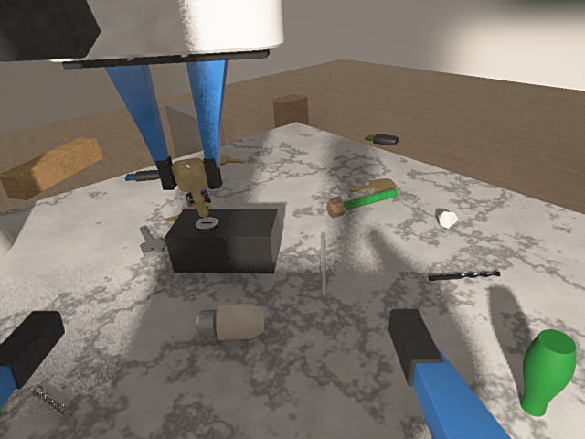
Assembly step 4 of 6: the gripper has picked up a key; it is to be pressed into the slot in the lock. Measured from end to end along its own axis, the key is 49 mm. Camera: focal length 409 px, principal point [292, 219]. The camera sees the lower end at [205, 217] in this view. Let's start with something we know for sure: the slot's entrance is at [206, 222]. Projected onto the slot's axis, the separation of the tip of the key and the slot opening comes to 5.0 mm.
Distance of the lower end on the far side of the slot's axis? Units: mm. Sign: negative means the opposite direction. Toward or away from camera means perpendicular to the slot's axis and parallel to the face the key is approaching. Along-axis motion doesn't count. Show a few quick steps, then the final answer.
Lower end at [205, 217], slot at [206, 222]
Gap along the axis ≈ 5.0 mm
Pushed straight in, it lands at [206, 222]
Its miss has a component of 0.0 px to the near side
Scale that way ≈ 0.63 px/mm
Offset = 0.0 / 0.63 = 0.0 mm
Answer: 0.0
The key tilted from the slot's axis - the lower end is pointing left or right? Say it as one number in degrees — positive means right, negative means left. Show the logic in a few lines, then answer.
Lower end at [205, 217]
30 mm back along its center line: [193, 182]
If it were straight, that would be at [198, 182]
The difference has a component of 5.1 px left
At about 1.38 px/mm, that's 5.1 / 1.38 = 3.7 mm
Its tail end leans asin(3.7 / 30) = 7° that way, so its lower end points right
Answer: 7
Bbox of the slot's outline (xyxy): [200, 222, 212, 223]
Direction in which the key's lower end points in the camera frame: [0.20, 0.85, 0.49]
